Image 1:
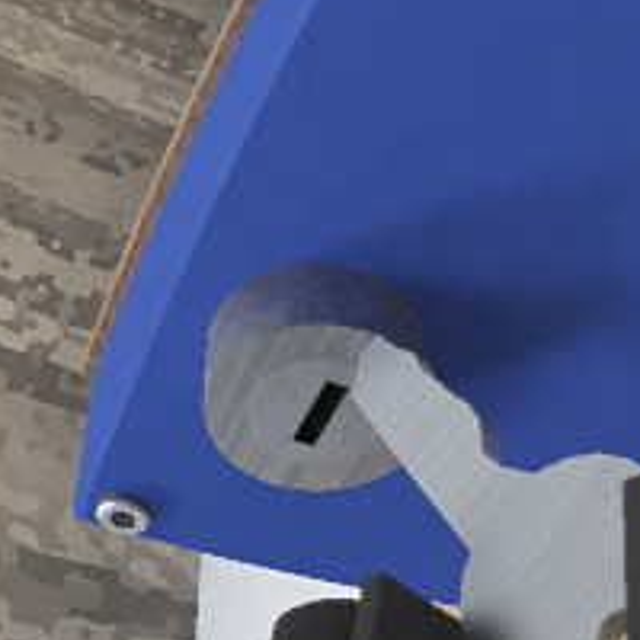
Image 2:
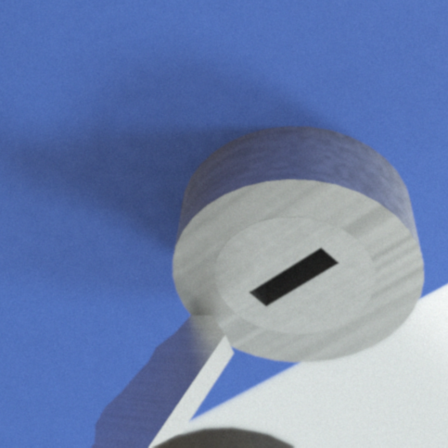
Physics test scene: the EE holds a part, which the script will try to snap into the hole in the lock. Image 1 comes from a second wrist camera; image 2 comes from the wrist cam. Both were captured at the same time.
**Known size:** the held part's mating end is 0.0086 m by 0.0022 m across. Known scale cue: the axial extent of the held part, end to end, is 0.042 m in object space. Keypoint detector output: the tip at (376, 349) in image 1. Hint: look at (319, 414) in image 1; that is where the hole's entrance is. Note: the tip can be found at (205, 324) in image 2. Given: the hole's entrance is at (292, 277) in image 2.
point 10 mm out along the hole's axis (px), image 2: (293, 352)
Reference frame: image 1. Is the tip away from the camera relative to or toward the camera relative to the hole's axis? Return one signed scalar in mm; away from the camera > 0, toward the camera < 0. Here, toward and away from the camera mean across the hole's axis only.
-8.5
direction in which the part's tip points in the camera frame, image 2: [0.59, -0.50, 0.64]
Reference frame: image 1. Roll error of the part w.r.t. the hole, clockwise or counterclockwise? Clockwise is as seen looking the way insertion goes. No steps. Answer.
clockwise
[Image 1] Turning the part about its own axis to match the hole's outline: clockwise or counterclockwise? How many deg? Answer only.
counterclockwise, 21.3 deg
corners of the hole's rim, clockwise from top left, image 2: (248, 292), (321, 246), (339, 262), (266, 306)
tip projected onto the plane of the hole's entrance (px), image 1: (375, 344)
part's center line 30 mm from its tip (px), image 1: (560, 561)
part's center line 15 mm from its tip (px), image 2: (132, 425)
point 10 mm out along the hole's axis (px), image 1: (326, 492)
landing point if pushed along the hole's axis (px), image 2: (205, 319)
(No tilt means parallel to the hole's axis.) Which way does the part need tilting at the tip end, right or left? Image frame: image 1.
Right
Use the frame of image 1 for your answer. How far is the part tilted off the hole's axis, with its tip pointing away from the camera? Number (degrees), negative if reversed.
6.1
